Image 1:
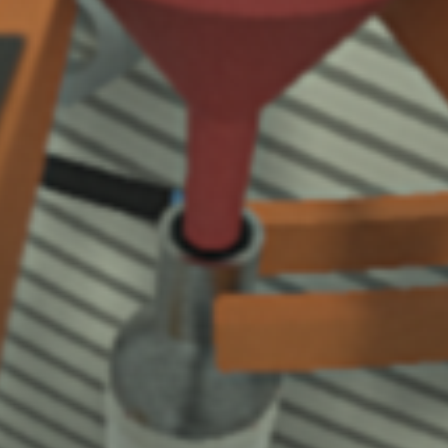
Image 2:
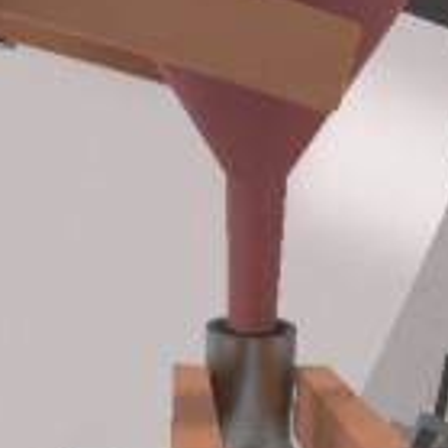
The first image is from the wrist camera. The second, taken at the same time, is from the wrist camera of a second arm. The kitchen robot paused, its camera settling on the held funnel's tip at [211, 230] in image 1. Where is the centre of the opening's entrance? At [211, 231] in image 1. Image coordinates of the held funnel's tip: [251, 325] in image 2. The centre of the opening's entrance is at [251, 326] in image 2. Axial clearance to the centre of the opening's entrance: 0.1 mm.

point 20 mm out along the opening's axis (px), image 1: [222, 131]
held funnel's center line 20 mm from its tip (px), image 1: [222, 130]
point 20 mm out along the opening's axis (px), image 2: [255, 209]
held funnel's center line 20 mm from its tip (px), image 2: [255, 208]
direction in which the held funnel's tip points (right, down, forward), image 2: [-0.02, 0.99, 0.16]
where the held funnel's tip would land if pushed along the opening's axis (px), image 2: [251, 326]
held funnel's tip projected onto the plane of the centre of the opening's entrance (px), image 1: [211, 231]
